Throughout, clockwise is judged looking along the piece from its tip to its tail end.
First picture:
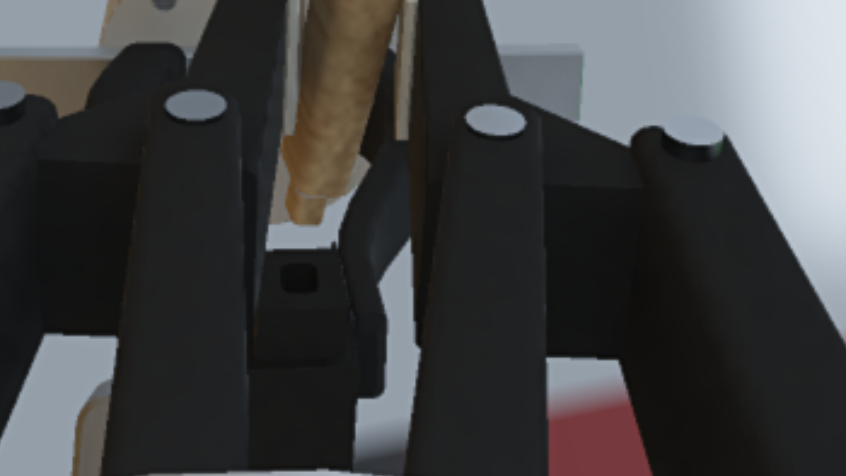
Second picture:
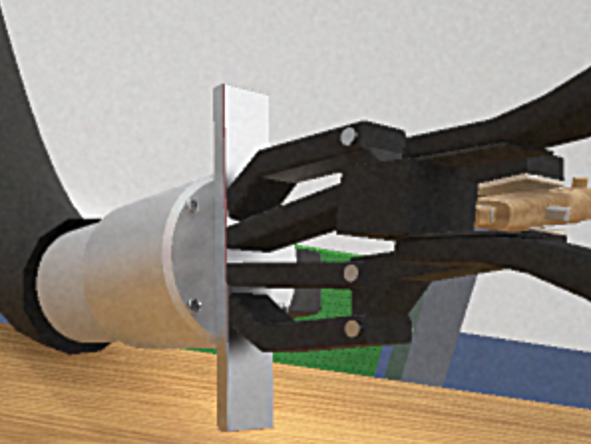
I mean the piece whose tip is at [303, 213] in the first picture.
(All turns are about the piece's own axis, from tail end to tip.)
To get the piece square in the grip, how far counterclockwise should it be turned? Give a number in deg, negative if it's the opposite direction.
17
